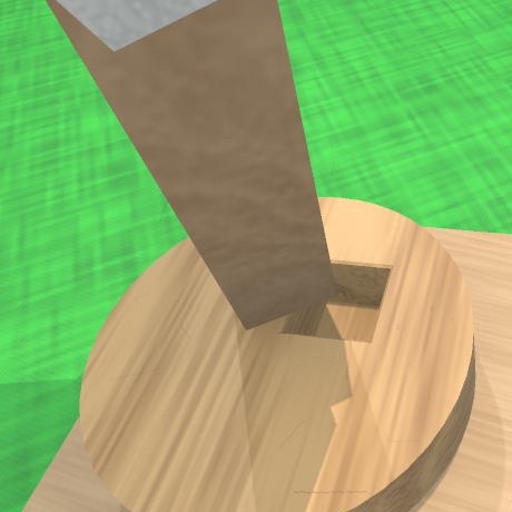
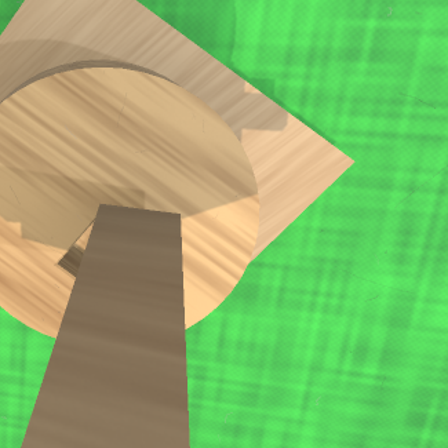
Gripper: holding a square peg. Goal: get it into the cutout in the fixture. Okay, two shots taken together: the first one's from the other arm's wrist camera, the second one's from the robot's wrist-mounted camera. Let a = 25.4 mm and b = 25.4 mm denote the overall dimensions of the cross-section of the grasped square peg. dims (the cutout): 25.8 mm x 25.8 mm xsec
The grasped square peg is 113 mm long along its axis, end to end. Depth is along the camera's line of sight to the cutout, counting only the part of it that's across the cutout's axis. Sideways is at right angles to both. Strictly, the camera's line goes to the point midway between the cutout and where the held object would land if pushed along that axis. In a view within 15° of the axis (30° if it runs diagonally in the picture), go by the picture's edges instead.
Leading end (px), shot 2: (137, 242)
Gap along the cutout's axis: 8.6 mm
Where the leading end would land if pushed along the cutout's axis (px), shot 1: (287, 292)
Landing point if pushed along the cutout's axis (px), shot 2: (134, 230)
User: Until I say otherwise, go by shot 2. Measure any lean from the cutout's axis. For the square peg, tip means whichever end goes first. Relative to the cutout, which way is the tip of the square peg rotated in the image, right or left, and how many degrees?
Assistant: Right, 11.2 degrees
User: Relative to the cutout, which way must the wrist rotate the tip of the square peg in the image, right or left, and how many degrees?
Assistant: Left, 11.2 degrees
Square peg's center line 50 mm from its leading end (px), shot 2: (122, 355)
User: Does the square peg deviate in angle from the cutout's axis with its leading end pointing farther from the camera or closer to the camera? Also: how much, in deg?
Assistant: Closer, 1.9°
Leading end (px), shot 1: (278, 275)
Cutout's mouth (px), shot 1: (337, 297)
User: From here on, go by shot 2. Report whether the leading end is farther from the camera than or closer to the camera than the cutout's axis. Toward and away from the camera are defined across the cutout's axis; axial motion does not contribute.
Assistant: Closer
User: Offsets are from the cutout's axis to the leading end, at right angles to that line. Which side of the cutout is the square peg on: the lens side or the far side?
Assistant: the lens side
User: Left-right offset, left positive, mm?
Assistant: -11.4 mm
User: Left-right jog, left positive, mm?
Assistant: 11.4 mm
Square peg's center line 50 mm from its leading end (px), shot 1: (232, 157)
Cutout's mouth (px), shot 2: (106, 261)
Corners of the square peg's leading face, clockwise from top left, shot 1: (219, 256), (306, 226), (337, 295), (246, 330)
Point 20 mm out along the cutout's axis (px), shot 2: (110, 294)
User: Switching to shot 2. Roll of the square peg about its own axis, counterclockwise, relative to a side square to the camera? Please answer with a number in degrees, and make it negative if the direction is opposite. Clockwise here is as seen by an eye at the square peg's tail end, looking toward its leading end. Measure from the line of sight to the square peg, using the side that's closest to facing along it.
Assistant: 3.6
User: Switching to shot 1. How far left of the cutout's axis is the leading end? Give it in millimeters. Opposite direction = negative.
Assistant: 12.4
